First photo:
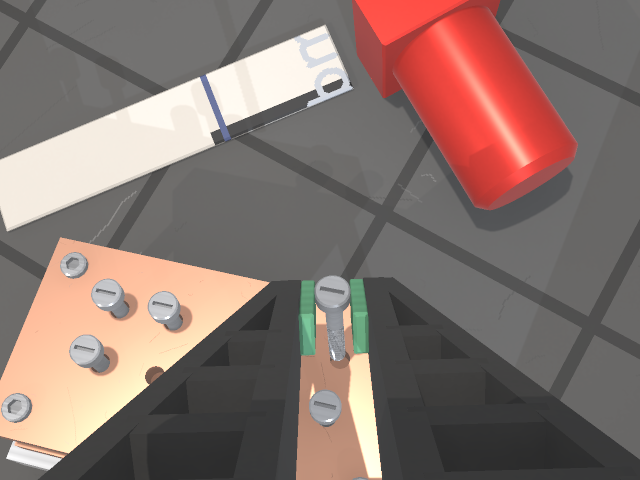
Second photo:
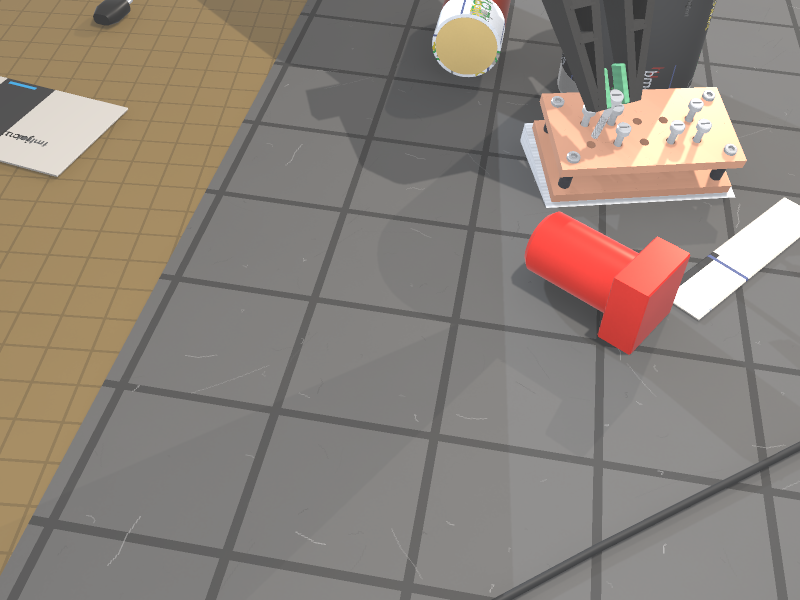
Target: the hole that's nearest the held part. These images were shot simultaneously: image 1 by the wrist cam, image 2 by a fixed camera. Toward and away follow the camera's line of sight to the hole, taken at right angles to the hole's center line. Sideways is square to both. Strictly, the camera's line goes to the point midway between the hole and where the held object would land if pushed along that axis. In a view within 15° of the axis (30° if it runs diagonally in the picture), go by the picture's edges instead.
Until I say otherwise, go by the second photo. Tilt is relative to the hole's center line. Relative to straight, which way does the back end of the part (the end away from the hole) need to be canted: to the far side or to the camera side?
Far side

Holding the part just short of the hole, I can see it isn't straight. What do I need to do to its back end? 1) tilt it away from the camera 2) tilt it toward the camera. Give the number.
1
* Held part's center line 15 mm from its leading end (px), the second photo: (607, 112)
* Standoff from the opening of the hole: 4.7 mm
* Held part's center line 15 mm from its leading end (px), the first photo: (334, 319)
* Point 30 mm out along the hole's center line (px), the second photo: (611, 91)

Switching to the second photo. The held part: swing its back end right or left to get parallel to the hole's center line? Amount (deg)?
5.1° left

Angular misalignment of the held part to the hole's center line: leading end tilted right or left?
Left
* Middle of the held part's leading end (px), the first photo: (337, 353)
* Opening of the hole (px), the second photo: (591, 144)
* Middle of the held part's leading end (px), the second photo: (594, 136)
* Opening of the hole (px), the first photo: (340, 359)
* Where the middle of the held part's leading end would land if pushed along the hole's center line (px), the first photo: (337, 360)
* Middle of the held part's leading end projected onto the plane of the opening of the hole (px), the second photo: (591, 143)

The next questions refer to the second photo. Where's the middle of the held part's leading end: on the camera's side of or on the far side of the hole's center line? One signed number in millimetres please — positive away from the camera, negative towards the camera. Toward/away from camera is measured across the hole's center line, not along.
0.5

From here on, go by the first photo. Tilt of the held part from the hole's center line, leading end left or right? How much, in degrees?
1.0° right
